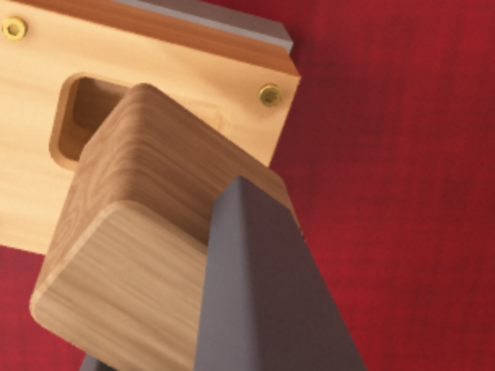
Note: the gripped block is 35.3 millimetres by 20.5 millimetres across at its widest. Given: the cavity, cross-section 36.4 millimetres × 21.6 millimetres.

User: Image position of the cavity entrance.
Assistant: (140, 138)
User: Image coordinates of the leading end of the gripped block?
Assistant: (184, 170)
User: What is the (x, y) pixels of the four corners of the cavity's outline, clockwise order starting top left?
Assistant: (71, 75), (229, 115), (203, 196), (53, 159)
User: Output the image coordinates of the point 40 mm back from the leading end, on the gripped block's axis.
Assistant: (188, 311)
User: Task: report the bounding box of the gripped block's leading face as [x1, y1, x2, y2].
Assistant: [79, 79, 286, 253]
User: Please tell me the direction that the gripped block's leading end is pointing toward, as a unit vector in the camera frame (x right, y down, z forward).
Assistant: [-0.02, -0.33, 0.94]
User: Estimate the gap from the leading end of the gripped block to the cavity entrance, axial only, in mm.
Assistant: 26 mm
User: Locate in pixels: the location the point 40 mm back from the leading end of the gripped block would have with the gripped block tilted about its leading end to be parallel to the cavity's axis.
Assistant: (182, 319)
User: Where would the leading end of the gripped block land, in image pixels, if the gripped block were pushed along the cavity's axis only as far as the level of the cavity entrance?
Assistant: (184, 116)
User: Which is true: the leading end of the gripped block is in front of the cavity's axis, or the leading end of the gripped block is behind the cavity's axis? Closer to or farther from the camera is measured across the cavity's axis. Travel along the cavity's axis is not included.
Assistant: In front
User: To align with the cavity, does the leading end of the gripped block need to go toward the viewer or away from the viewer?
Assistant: Away
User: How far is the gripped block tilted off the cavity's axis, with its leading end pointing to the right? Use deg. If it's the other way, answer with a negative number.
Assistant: -1
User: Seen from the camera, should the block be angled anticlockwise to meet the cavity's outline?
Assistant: Yes
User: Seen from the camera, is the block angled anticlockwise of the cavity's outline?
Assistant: No
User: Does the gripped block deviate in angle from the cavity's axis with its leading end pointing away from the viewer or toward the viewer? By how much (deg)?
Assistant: Away, 2 degrees
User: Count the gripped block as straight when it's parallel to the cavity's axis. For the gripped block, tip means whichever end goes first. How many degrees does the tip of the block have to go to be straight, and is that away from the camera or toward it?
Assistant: 2°, toward the camera
